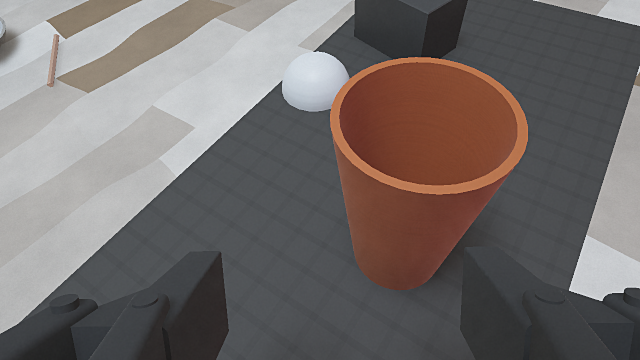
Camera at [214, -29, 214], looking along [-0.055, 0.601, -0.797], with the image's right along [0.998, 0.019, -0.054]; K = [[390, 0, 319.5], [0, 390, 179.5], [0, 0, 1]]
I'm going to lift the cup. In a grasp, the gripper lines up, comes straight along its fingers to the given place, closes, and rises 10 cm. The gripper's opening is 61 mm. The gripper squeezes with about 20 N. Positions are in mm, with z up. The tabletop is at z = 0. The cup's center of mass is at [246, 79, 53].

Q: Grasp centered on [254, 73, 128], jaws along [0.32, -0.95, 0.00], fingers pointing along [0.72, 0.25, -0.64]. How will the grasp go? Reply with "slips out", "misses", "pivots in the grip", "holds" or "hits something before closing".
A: misses
